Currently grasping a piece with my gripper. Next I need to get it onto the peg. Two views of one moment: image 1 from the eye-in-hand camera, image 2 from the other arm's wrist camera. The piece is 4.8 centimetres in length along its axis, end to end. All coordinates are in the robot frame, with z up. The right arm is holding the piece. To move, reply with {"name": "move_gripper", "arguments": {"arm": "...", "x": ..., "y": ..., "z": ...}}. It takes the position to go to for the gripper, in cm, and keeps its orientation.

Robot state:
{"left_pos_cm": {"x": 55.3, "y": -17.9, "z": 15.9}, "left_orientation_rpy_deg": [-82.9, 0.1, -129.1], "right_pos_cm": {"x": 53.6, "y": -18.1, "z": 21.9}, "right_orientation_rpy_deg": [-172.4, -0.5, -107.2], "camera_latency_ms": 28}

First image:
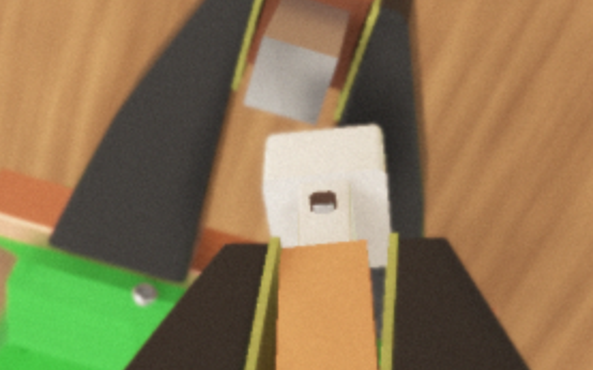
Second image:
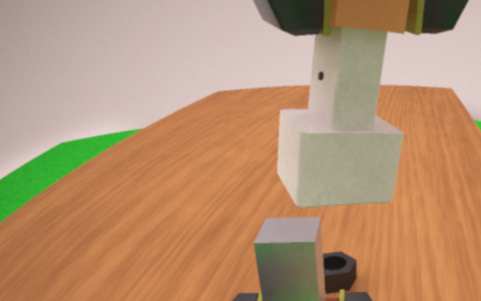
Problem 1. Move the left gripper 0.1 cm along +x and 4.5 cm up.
{"name": "move_gripper", "arguments": {"arm": "left", "x": 55.4, "y": -17.9, "z": 20.4}}
